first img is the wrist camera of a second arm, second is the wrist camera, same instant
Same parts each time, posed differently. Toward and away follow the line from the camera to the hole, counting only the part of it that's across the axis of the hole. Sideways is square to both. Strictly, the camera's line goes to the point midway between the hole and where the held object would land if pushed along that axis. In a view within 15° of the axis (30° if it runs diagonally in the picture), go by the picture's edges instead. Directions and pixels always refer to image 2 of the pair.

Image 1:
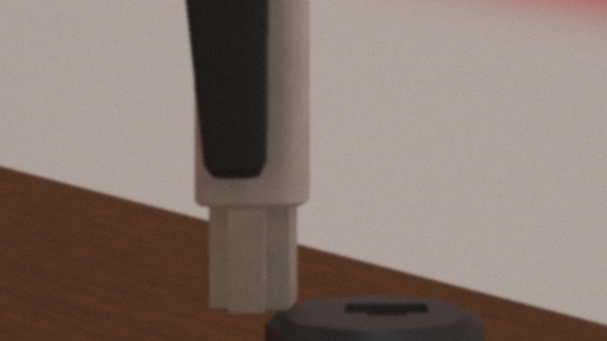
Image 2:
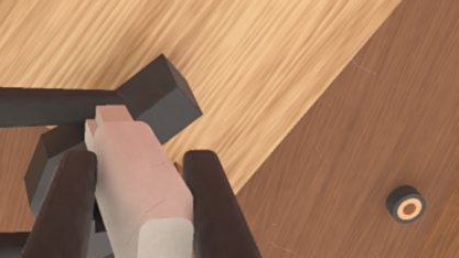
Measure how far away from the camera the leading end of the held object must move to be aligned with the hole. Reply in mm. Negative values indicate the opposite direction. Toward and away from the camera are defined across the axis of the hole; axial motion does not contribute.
18
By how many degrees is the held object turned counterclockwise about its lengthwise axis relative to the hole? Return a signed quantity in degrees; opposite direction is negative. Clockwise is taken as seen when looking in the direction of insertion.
-4
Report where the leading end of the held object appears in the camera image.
(108, 129)
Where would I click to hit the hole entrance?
(109, 207)
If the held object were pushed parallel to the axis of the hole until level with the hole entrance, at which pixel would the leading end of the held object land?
(108, 128)

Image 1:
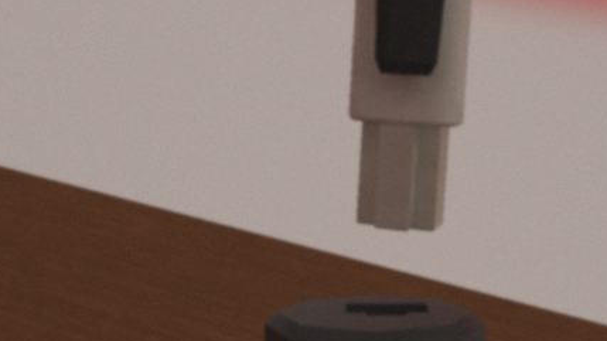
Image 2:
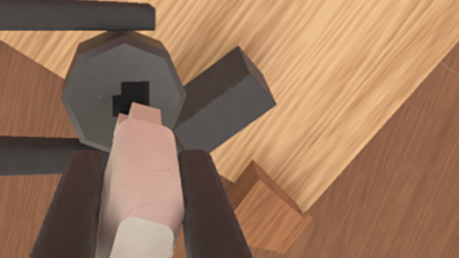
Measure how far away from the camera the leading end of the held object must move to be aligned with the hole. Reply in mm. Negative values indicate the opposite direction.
-2
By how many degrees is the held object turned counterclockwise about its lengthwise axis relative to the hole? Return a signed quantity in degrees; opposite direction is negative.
-15
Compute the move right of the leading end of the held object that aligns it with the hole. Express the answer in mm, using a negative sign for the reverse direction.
1
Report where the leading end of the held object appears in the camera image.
(139, 128)
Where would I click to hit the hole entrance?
(135, 105)
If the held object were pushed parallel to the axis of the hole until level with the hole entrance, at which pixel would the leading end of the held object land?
(134, 113)

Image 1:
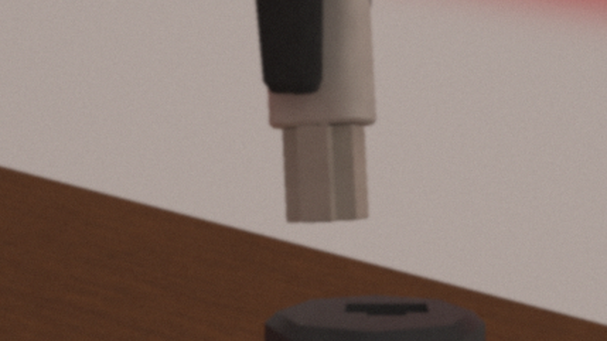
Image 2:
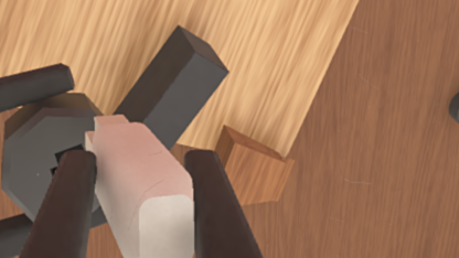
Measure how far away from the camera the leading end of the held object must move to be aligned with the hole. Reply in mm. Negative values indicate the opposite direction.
9
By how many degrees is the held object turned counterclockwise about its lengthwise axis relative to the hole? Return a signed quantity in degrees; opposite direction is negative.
-16
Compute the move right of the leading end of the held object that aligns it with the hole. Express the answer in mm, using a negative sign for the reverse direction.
-10
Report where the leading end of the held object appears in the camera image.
(109, 140)
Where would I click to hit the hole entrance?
(75, 170)
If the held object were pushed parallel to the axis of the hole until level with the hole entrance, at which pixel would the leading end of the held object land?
(101, 123)

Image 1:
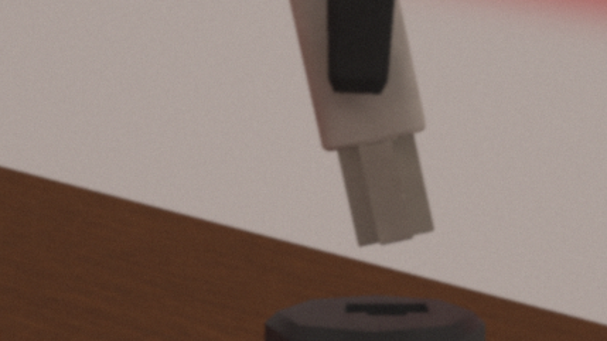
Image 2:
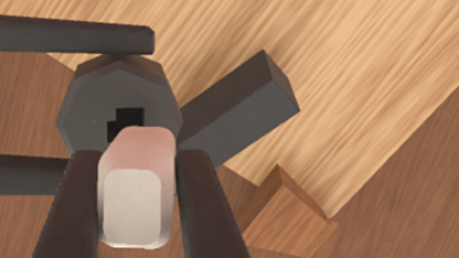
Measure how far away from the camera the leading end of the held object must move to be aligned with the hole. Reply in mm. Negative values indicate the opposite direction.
-2
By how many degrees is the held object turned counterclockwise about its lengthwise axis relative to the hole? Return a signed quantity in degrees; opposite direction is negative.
-1
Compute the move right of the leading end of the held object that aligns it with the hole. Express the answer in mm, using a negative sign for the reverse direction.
-4
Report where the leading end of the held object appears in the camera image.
(149, 153)
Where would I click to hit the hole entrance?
(130, 131)
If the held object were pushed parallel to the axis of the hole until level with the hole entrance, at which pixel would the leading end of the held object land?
(147, 137)

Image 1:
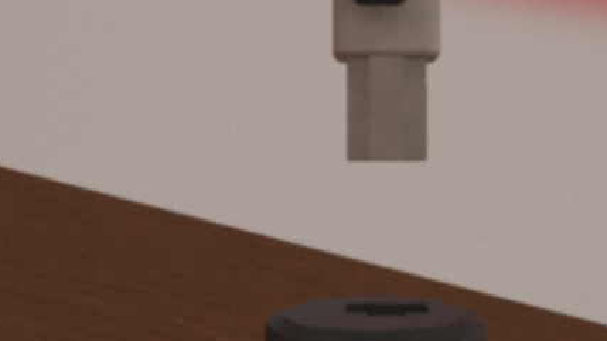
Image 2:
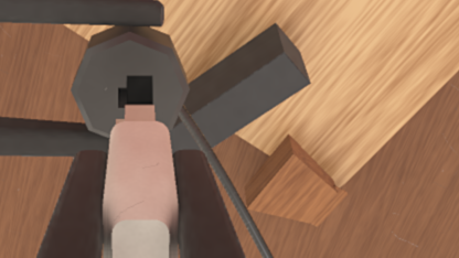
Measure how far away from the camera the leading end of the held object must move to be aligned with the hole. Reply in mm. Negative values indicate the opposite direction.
0
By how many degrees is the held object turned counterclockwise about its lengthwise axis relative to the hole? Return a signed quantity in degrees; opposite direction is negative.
0
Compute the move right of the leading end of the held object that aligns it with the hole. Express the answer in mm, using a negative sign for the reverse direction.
0
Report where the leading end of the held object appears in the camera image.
(140, 128)
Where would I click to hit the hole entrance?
(139, 97)
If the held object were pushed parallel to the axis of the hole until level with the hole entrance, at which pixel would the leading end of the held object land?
(139, 97)
